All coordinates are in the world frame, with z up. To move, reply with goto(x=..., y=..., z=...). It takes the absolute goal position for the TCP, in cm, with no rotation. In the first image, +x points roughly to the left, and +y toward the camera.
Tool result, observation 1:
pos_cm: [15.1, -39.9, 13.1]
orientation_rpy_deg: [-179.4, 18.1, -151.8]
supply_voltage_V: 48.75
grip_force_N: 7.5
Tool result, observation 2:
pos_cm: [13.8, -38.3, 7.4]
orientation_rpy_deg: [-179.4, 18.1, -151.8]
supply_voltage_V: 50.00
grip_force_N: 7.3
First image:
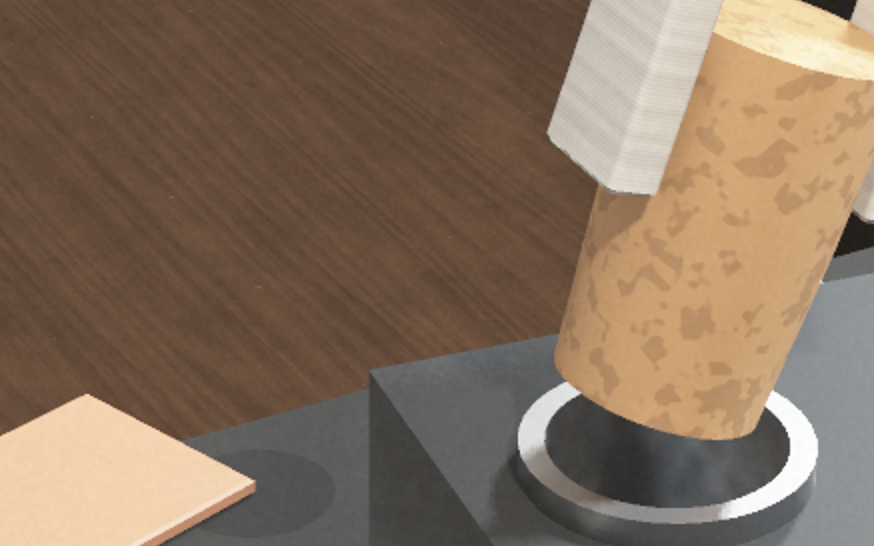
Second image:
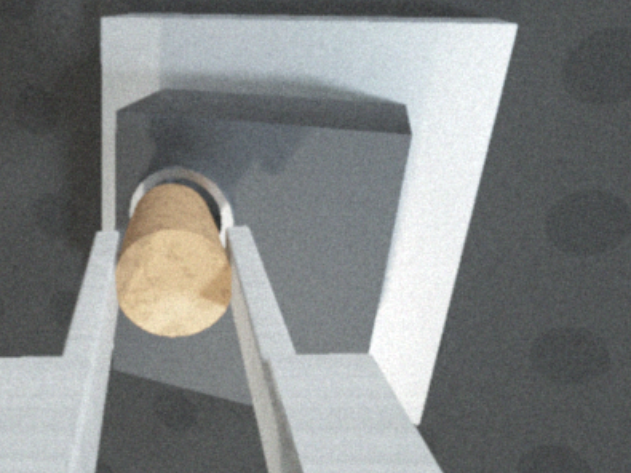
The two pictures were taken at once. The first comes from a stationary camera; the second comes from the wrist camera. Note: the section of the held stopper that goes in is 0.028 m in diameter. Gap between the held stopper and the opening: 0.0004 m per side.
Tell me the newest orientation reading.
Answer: [-179.4, 18.1, -151.8]

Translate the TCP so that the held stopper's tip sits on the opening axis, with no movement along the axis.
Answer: goto(x=13.6, y=-38.2, z=7.4)

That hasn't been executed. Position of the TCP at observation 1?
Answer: [15.1, -39.9, 13.1]

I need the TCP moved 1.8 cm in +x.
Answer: goto(x=15.6, y=-38.3, z=7.4)
